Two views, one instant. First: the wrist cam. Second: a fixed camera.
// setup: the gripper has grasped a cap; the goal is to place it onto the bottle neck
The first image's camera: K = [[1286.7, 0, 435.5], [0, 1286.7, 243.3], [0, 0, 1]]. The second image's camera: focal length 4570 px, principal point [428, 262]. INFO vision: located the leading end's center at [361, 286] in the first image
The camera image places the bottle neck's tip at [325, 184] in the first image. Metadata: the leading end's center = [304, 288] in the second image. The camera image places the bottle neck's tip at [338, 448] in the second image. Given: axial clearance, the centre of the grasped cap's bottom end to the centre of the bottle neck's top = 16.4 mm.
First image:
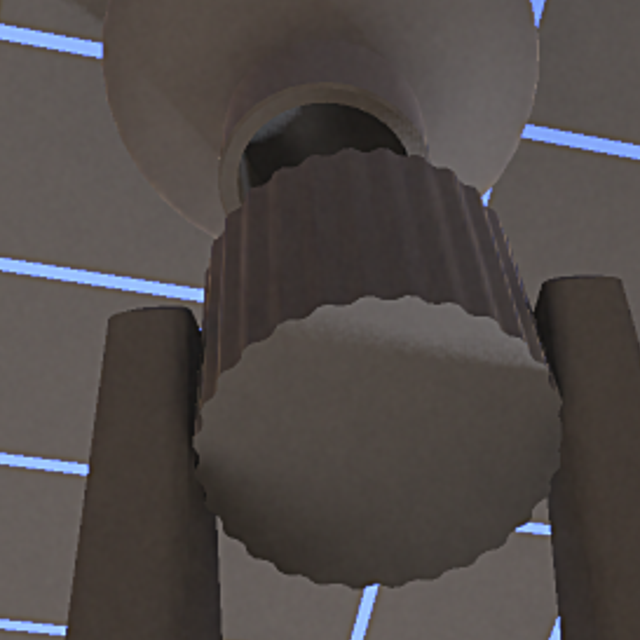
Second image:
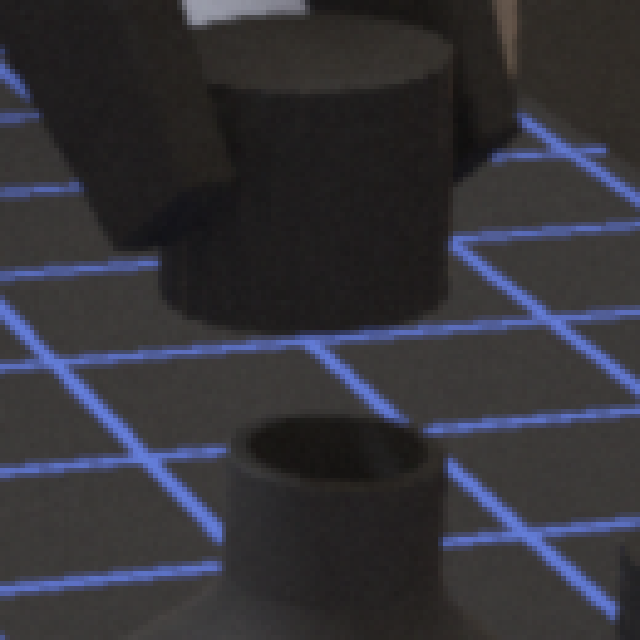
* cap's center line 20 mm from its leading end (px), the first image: [378, 418]
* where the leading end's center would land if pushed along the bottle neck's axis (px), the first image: [356, 207]
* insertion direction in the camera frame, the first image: [-0.08, -0.48, 0.87]
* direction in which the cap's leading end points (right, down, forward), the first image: [-0.12, -0.50, 0.86]
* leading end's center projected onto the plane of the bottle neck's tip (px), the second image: [296, 444]
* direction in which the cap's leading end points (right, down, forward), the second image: [-0.01, 0.95, 0.31]
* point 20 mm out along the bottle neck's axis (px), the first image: [327, 281]
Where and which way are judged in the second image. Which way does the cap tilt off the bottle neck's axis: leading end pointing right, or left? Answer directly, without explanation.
right
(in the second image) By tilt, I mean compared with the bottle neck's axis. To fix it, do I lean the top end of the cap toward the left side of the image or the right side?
Right side
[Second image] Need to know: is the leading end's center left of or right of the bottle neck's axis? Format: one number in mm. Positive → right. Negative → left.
-4.2
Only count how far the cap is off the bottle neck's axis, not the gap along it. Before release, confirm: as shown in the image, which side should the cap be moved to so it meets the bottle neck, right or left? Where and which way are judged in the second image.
Right
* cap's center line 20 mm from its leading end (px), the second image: [304, 94]
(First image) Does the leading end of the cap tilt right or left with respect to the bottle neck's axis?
left
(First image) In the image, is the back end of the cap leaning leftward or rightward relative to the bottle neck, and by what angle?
Rightward, 2°
